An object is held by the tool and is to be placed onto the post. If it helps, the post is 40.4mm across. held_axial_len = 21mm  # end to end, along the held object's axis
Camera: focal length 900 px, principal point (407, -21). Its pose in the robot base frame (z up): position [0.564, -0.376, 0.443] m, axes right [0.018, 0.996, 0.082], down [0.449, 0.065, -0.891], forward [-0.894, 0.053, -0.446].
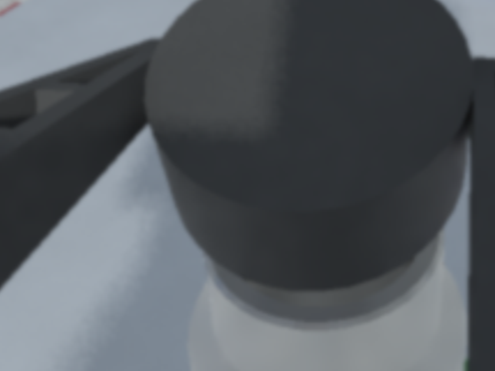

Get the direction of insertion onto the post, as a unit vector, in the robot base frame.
[-0.06, 0.07, -1.00]
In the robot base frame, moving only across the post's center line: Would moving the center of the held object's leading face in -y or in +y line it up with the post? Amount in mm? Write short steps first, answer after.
Move right ≈ 0.3 mm, along [-0.09, 0.99, 0.07]
Move away from the camera ≈ 0.0 mm, along [-0.99, -0.10, 0.06]
y: 0.3 × 0.99 + 0.0 × -0.1 = 0.3 mm
Final answer: +y, 0.3 mm
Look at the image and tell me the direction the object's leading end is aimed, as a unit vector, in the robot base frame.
[-0.29, 0.08, -0.95]
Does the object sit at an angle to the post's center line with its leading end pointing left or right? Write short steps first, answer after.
Leading end at (320, 154)
20 mm back along its center line: (311, 73)
If it were straight, that would be at (315, 51)
The difference has a component of 5.4 px left
At about 6.88 px/mm, that's 5.4 / 6.88 = 0.8 mm
Its back end leans asin(0.8 / 20) = 2° that way, so its leading end points right
Final answer: right
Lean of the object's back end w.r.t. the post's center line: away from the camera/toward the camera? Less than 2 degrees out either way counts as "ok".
toward
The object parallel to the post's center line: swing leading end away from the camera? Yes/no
no
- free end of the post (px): (324, 226)
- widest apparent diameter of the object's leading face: 296 px
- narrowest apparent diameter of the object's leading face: 244 px
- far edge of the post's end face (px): (321, 150)
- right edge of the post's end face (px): (438, 218)
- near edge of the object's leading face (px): (327, 291)
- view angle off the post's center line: 45 degrees
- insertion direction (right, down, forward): [-0.02, 0.86, 0.50]
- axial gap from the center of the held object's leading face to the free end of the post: 15.7 mm
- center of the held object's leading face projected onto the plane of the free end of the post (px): (323, 226)
